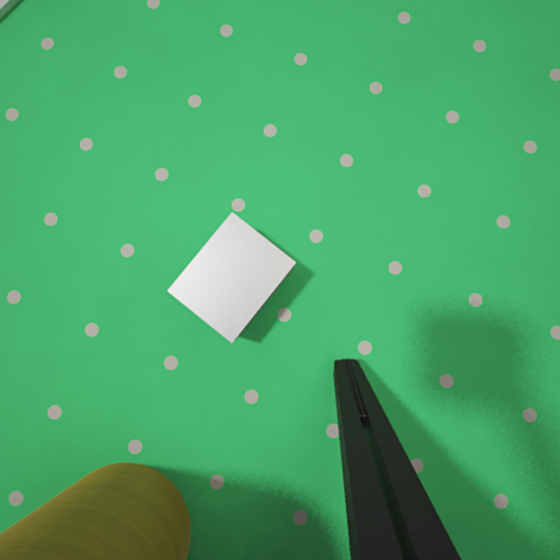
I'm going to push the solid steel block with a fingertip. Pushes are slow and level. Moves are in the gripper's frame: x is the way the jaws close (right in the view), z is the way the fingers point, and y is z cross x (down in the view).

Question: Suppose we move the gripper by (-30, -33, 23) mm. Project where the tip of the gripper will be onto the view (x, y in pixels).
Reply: (263, 262)

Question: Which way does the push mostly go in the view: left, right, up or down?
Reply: up

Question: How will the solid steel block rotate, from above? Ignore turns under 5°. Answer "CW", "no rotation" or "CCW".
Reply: CCW

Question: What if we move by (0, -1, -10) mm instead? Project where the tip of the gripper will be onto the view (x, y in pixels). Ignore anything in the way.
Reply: (350, 383)

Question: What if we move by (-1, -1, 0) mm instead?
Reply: (342, 362)

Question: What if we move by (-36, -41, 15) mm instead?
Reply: (243, 253)

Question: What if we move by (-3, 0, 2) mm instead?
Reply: (334, 361)
